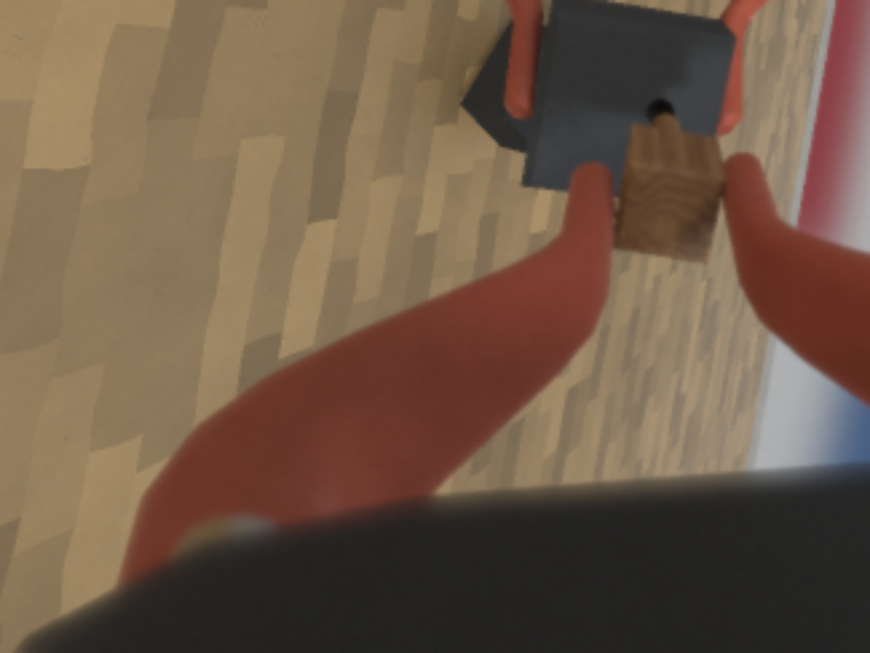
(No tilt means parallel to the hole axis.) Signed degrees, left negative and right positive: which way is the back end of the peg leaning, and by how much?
-5.5°
